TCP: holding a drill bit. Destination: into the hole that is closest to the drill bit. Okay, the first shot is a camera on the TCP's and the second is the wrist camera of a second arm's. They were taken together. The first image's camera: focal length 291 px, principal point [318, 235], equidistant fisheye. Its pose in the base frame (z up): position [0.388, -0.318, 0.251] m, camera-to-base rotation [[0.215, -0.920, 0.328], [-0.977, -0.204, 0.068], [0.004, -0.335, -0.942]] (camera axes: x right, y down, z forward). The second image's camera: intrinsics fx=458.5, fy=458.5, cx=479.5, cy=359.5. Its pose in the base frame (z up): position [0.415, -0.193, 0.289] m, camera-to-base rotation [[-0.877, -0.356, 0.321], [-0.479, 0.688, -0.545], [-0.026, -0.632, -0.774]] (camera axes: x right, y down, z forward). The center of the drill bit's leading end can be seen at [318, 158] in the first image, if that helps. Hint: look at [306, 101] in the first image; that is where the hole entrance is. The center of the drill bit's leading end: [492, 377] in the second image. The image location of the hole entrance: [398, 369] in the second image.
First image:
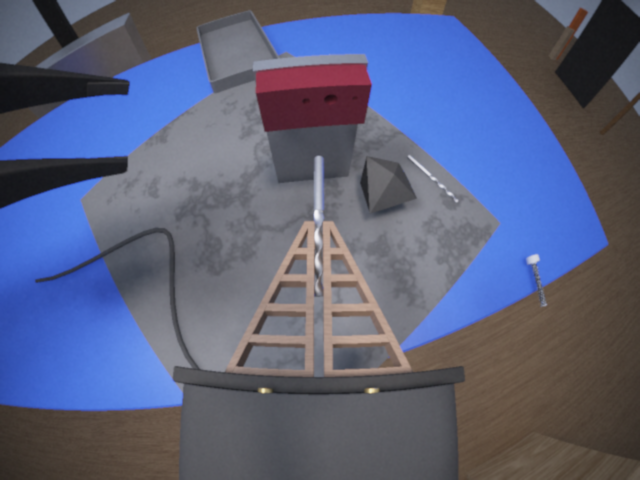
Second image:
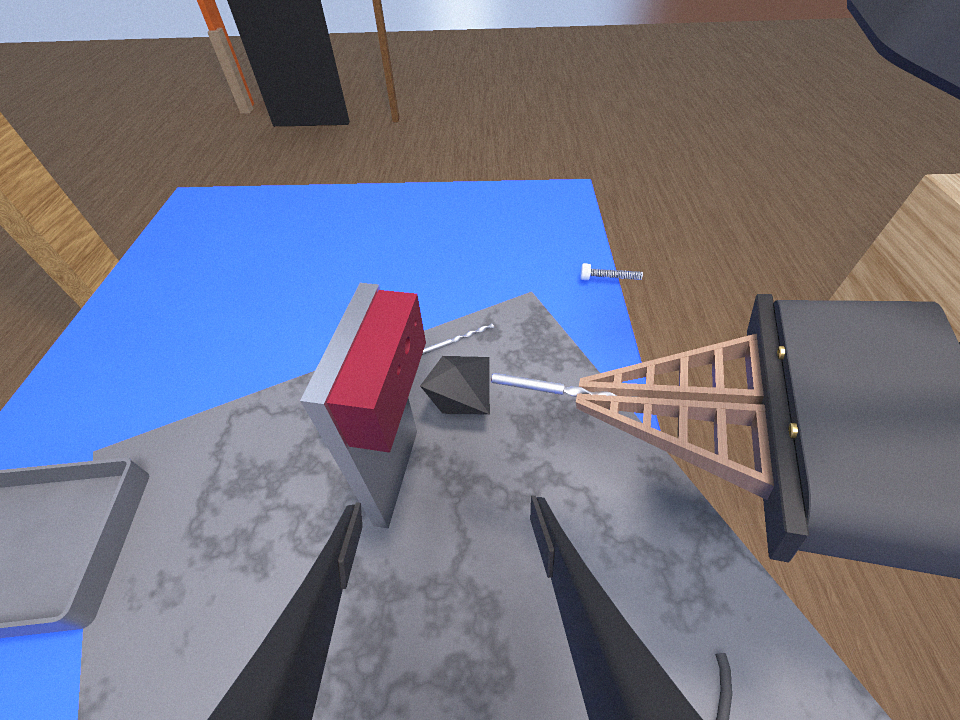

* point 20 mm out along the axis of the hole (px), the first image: [309, 125]
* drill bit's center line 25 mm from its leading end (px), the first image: [318, 199]
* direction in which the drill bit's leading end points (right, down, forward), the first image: [0.00, -0.91, 0.41]
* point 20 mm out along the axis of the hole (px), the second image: [442, 375]
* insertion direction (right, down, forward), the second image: [-0.98, -0.12, 0.13]
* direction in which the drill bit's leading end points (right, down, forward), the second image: [-0.95, -0.15, 0.26]
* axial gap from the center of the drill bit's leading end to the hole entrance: 42.0 mm
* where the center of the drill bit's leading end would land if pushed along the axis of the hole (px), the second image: [400, 366]
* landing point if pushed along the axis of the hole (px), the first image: [310, 102]
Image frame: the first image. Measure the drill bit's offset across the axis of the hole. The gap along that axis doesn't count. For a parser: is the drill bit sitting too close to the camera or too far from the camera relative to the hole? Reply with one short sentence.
It is too far from the camera.
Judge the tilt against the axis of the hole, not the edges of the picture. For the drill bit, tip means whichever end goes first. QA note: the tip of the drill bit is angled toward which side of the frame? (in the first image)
Right
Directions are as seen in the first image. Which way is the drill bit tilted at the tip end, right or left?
Right
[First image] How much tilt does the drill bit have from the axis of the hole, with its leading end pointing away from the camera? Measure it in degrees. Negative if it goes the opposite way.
5
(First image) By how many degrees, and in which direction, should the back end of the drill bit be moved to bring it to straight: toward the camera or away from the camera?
5°, away from the camera
